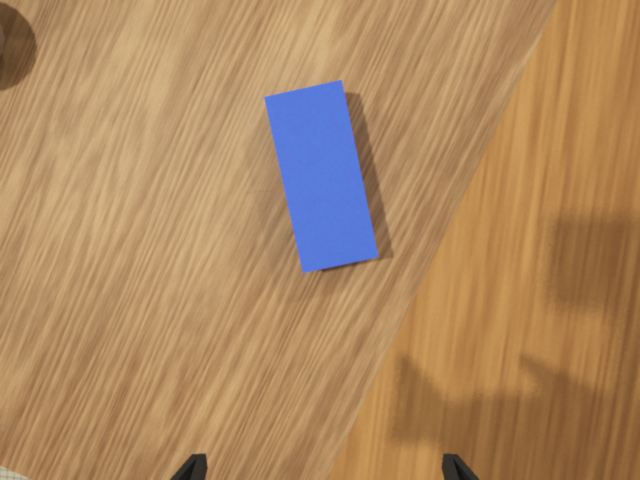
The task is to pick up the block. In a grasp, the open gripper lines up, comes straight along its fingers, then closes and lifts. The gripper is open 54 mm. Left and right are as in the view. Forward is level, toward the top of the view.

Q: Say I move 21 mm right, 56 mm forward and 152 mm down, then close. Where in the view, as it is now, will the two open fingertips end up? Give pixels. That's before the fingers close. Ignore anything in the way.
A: (313, 207) and (416, 207)

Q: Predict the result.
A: A finger hits the block on the way in.

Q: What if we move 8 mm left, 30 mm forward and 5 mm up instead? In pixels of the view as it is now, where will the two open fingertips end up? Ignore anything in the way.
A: (159, 340) and (410, 340)

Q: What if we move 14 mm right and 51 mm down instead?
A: (284, 380) and (447, 380)

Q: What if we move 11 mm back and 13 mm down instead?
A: (219, 475) and (429, 476)
